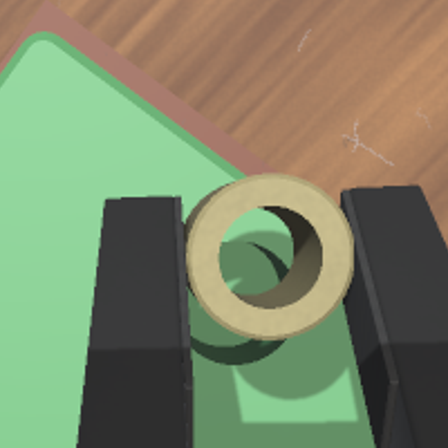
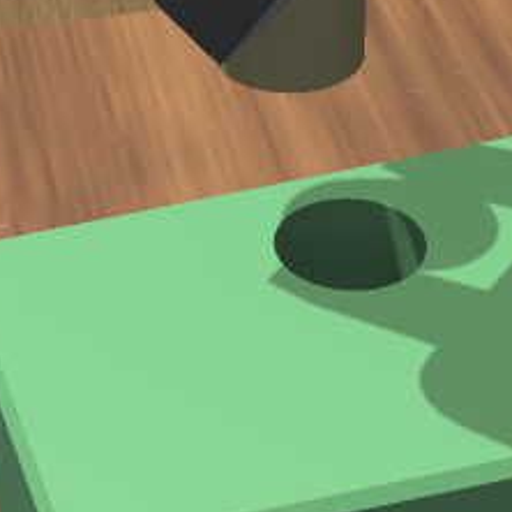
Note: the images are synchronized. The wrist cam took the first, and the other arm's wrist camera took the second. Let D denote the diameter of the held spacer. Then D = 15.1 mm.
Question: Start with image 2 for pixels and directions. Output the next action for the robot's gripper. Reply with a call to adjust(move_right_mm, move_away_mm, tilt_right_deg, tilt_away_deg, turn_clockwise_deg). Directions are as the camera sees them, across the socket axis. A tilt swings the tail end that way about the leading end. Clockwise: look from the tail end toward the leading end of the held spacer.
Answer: adjust(5.9, -3.8, 0, -1, 0)
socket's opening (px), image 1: (234, 303)
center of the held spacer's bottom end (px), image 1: (249, 251)
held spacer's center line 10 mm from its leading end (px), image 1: (259, 254)
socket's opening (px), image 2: (349, 243)
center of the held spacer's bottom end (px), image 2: (288, 52)
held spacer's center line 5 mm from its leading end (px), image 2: (287, 10)
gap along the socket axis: 21.2 mm
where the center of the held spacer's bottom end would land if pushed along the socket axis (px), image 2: (291, 219)
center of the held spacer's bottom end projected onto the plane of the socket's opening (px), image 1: (235, 246)

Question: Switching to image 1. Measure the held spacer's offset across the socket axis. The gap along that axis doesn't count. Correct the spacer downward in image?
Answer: Yes
